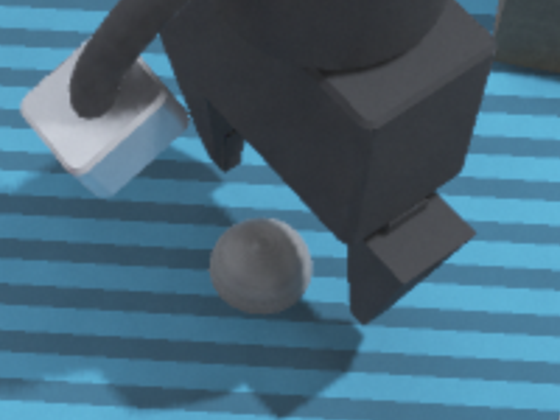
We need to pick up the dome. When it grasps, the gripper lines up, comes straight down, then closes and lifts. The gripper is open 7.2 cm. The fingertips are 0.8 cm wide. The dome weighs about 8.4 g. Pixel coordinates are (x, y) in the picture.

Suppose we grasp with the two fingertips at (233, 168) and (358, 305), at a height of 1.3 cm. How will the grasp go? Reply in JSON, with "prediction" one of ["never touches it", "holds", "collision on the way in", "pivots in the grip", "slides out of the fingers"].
{"prediction": "slides out of the fingers"}
